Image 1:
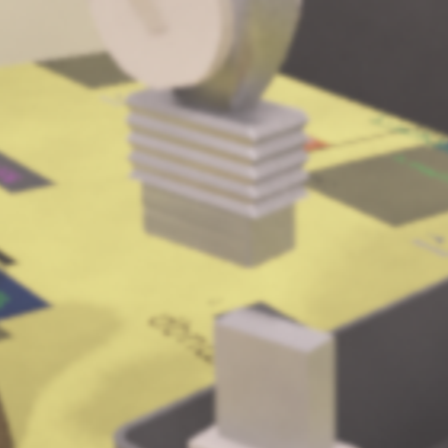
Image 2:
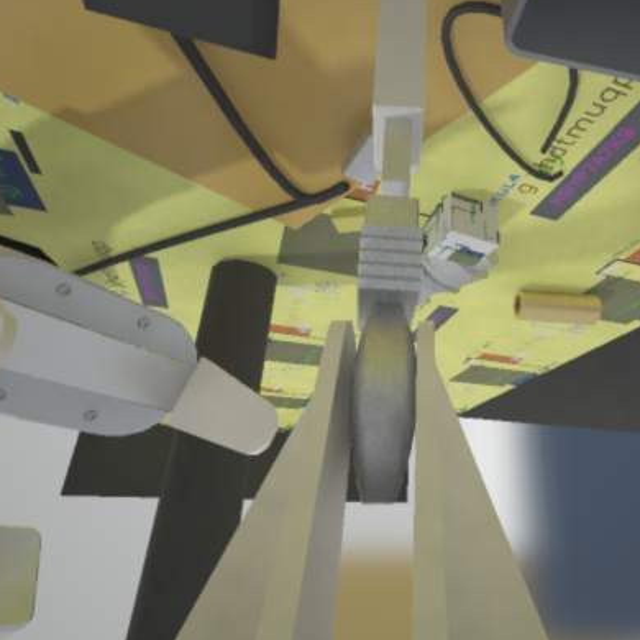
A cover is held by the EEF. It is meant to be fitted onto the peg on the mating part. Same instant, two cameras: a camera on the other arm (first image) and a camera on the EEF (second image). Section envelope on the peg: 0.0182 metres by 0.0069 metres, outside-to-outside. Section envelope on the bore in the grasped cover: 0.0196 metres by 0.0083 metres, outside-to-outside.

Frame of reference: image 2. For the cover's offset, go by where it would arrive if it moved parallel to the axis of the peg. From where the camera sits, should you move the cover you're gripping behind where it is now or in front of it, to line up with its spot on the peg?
Behind
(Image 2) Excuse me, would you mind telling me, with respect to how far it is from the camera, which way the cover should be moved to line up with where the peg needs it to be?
Farther from the camera
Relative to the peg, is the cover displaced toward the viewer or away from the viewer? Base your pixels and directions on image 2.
Toward the viewer
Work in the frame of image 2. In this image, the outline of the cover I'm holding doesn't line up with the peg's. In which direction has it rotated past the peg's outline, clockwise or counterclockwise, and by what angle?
Clockwise, 3°.
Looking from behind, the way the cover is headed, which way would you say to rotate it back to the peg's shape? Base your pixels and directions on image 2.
Counterclockwise.
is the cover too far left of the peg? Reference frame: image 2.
yes
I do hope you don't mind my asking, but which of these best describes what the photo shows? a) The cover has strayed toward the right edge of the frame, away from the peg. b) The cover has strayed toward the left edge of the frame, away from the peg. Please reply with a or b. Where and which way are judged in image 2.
b
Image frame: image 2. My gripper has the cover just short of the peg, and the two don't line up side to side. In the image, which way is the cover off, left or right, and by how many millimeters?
Left, 1.0 mm
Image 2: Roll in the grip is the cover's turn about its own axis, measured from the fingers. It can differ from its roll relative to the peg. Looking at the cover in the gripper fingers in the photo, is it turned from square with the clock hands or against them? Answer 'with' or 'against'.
with
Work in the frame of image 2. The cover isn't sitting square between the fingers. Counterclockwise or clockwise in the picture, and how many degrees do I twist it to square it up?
Counterclockwise, 7°
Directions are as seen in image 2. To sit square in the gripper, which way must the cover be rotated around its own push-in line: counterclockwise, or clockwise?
It must be rotated counterclockwise, by 7 degrees.
